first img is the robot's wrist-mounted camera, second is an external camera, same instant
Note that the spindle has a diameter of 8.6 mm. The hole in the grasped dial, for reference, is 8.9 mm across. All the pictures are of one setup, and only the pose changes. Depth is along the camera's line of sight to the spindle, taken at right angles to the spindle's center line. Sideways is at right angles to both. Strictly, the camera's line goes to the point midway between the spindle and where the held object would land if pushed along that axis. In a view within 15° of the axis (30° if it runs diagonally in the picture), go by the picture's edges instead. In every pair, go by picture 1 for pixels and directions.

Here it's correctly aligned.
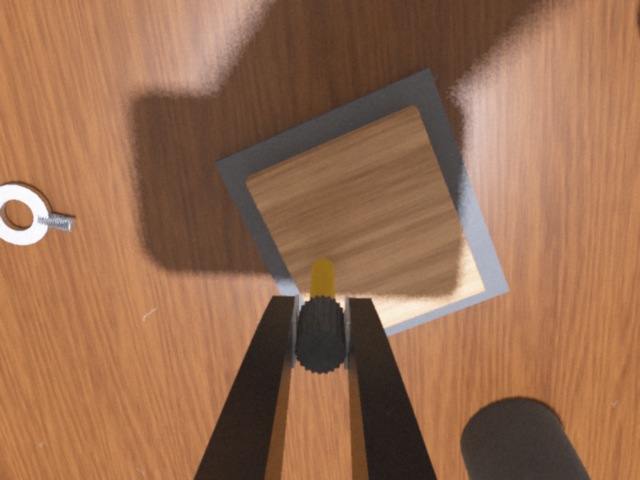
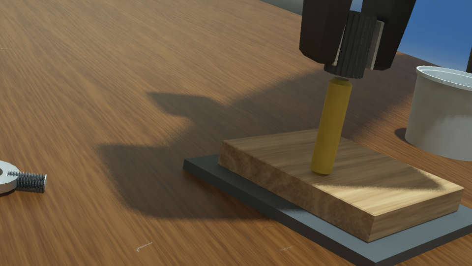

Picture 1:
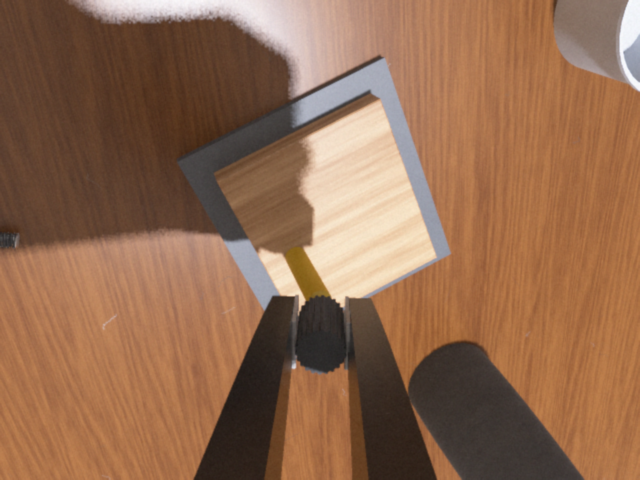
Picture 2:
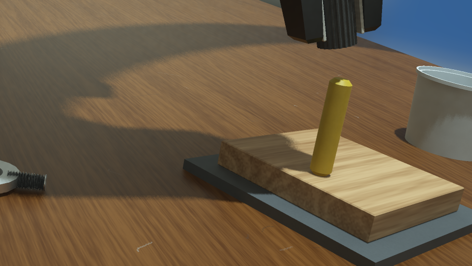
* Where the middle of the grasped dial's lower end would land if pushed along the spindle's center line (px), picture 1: [312, 297]
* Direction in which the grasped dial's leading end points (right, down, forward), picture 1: [0.02, -0.34, 0.94]

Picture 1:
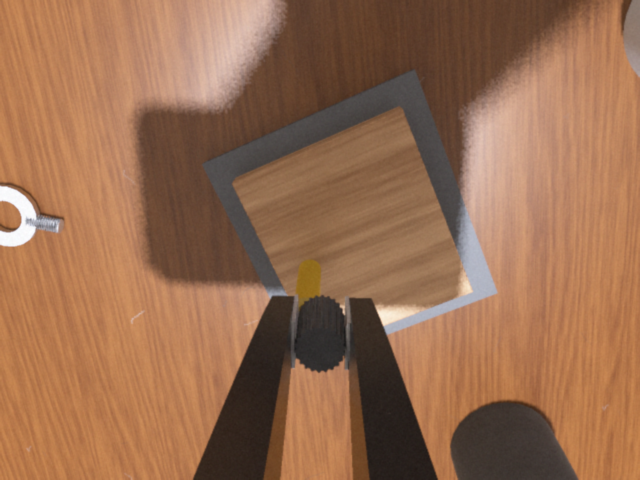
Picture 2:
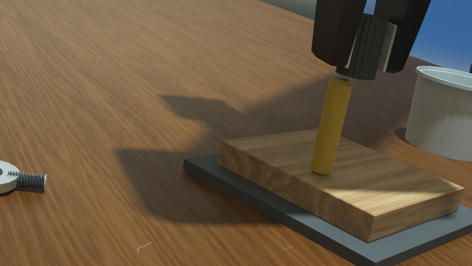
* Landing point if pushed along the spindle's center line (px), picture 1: [321, 313]
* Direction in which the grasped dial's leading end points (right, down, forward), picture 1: [0.02, -0.30, 0.95]

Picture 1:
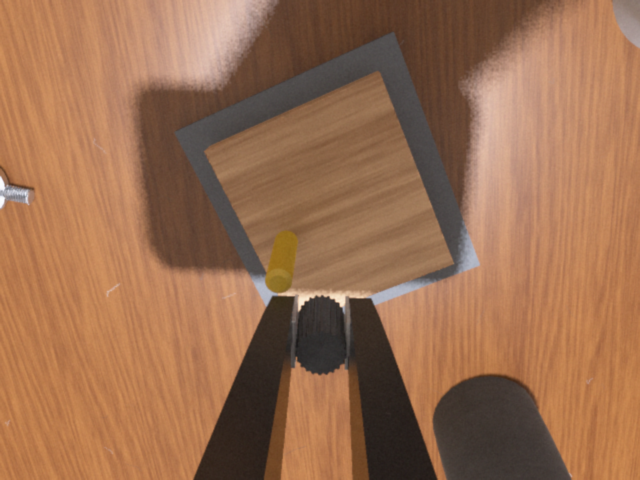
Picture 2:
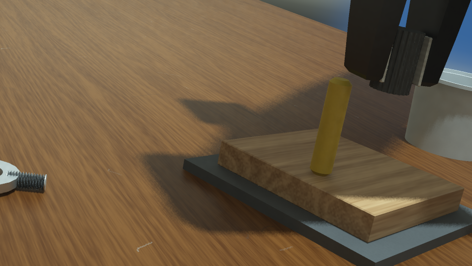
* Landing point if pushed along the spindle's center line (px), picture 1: [321, 314]
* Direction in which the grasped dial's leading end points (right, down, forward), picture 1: [0.01, -0.36, 0.93]

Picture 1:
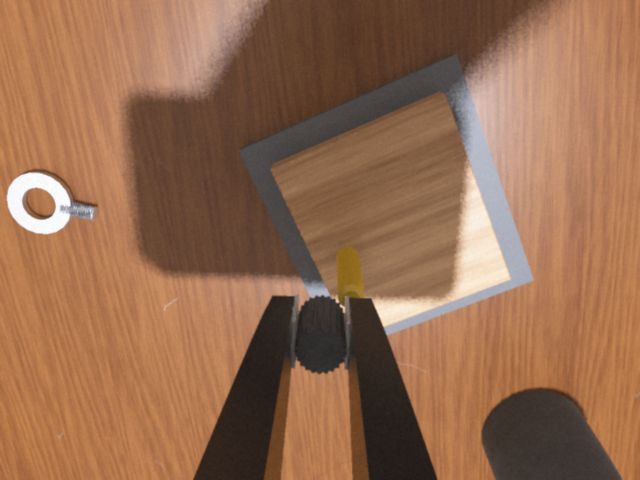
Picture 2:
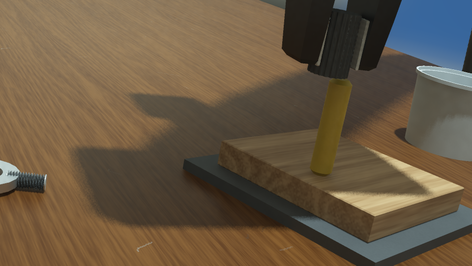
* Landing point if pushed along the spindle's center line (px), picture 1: [321, 312]
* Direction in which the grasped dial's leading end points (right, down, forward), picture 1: [0.02, -0.34, 0.94]
